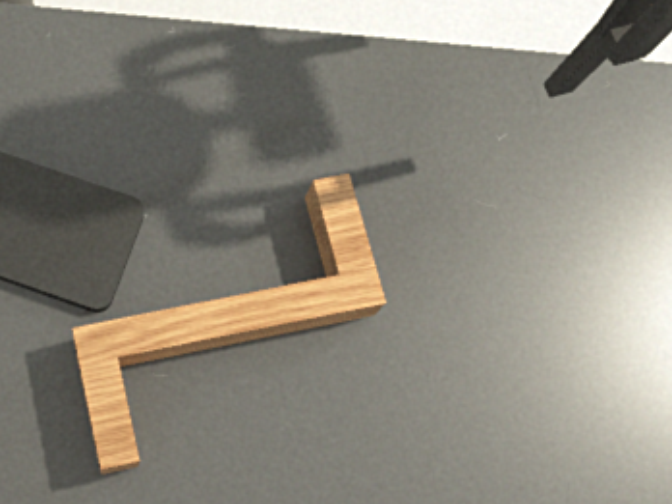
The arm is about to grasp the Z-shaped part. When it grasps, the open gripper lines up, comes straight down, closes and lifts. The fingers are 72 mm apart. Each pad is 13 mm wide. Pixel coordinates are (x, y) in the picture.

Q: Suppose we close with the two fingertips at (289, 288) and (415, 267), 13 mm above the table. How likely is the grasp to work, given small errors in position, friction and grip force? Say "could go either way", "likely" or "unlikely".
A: unlikely
